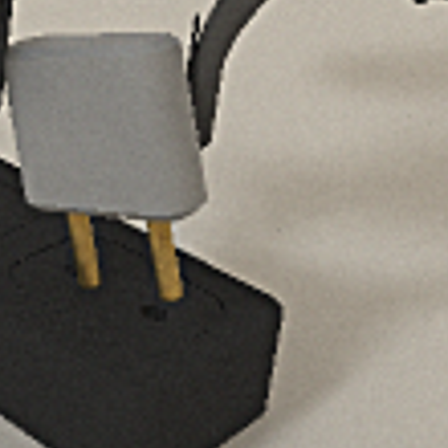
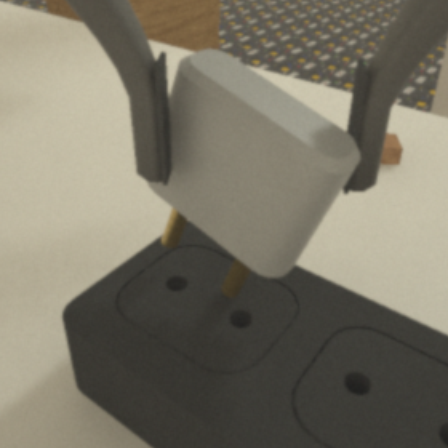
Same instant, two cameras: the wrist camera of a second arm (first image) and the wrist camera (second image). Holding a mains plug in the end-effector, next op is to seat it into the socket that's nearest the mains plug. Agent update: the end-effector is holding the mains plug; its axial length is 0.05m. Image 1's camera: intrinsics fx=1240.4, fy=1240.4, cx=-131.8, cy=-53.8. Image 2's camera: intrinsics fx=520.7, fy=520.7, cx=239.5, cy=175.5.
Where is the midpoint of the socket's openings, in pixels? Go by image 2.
(207, 300)
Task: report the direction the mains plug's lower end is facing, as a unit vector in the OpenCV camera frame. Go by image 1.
[0.18, 0.98, 0.06]
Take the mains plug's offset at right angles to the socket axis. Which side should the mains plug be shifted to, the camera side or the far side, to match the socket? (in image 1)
The far side, 7 mm.
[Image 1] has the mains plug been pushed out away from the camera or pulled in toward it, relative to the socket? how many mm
pulled in toward the camera, 7 mm
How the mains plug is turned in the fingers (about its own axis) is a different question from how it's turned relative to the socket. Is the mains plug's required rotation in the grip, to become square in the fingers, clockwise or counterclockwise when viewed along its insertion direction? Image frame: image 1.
Counterclockwise
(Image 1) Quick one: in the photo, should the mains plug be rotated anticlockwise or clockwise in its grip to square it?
It should be rotated anticlockwise in its grip.
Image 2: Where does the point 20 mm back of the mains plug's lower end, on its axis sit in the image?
(223, 210)
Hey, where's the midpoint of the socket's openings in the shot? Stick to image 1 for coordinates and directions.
(115, 291)
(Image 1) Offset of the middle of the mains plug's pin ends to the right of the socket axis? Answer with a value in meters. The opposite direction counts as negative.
0.003
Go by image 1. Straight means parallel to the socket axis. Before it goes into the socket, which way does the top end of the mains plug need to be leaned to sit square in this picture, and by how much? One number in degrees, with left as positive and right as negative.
-17°
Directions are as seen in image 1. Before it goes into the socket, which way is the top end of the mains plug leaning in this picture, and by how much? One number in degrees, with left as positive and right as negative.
17°
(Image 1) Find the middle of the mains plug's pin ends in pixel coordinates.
(129, 291)
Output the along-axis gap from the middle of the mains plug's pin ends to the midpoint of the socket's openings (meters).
0.004 m
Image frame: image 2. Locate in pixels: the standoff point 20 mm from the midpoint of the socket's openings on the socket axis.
(207, 232)
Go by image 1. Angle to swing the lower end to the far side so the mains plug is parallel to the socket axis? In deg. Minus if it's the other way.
9
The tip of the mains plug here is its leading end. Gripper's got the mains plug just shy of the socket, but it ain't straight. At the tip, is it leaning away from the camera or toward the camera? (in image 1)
Toward
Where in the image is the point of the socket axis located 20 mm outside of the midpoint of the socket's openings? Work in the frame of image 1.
(127, 200)
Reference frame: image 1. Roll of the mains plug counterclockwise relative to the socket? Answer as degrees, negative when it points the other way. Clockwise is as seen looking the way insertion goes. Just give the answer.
2
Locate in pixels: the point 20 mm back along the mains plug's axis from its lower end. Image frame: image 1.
(111, 190)
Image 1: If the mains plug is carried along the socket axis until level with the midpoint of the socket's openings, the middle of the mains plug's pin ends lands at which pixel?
(126, 311)
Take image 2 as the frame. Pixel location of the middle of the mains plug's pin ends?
(199, 266)
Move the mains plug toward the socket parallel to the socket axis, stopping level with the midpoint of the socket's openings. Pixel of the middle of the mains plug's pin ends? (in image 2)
(199, 280)
